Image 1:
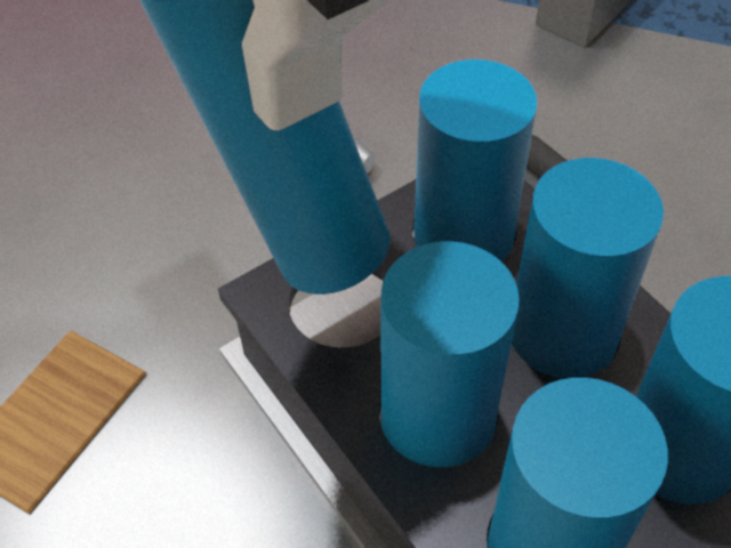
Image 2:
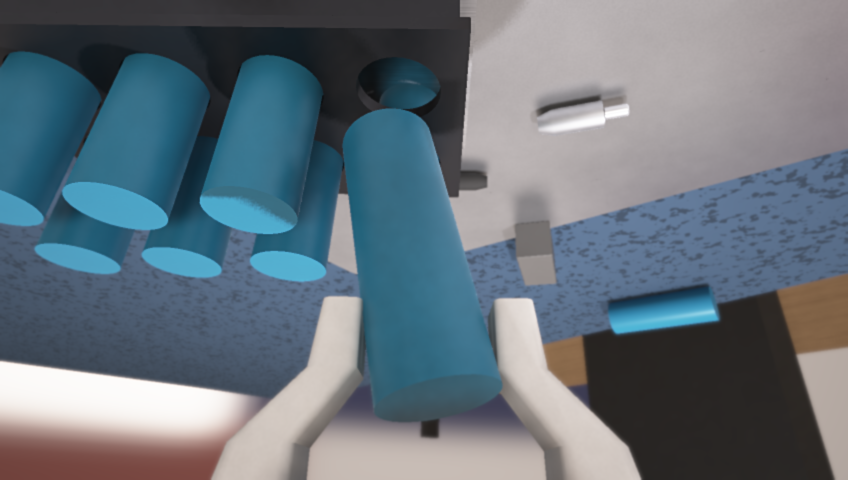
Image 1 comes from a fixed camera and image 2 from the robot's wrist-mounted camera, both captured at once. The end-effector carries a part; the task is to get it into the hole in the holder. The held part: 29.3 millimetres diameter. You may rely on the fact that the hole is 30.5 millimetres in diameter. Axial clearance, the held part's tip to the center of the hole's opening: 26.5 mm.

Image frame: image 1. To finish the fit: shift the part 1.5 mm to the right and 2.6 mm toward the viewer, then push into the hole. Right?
No. That move goes the wrong way. Swing the part's rear end 15° to the right and 7° toward the viewer, pivoting on its tip. Shift the part 1.5 mm to the right and 2.6 mm away from the viewer. Then guide it straight in.
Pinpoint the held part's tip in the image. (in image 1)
(334, 250)
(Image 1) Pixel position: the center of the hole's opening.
(343, 300)
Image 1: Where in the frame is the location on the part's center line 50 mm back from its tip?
(265, 96)
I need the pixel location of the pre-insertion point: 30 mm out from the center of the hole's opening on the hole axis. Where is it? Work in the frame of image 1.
(339, 232)
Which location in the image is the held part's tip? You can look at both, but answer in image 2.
(387, 145)
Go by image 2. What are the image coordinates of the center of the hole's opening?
(398, 91)
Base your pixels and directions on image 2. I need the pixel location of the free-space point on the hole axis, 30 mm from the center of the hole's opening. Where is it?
(391, 159)
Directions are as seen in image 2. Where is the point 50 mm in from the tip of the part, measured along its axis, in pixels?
(413, 272)
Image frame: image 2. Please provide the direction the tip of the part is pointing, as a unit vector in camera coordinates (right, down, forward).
[-0.18, -0.79, 0.58]
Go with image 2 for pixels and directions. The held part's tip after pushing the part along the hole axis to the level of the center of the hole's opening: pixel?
(393, 85)
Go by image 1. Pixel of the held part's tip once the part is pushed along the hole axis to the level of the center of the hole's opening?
(338, 308)
